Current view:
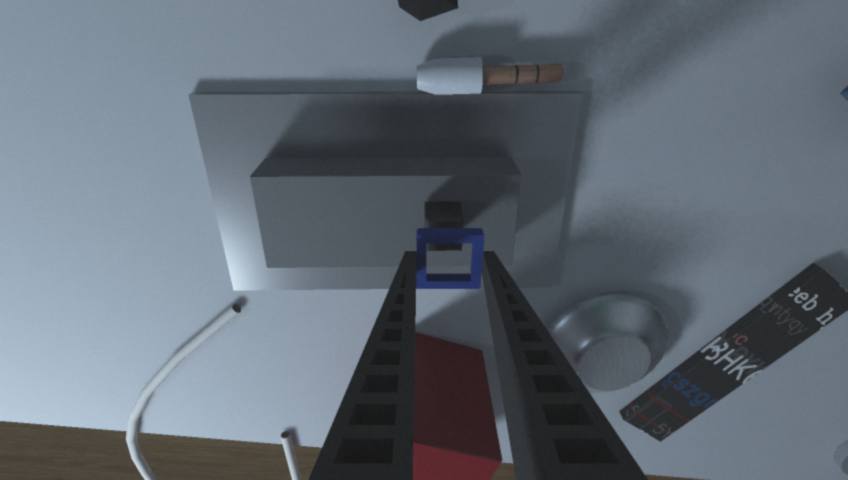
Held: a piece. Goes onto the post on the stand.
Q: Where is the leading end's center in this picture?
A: (448, 255)

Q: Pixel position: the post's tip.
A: (444, 235)

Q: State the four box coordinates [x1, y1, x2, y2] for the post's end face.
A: [428, 221, 460, 249]

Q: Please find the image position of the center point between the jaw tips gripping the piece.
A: (449, 260)

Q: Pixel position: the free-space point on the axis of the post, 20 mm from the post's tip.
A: (447, 265)

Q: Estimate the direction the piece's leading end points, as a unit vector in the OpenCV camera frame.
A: [0.00, -0.54, 0.84]

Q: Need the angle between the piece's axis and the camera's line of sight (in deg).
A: 34 deg

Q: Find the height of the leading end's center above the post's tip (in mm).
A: 5.3 mm

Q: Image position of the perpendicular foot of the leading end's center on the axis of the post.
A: (444, 243)

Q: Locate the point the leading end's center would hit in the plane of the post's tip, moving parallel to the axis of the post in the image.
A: (447, 247)

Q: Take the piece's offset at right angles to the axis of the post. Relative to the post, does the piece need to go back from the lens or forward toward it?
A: Forward toward the lens, 5.1 mm.

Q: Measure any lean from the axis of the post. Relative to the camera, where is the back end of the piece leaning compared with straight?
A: Away from the camera

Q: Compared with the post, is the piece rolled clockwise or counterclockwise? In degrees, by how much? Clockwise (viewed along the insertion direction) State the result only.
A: 0 deg
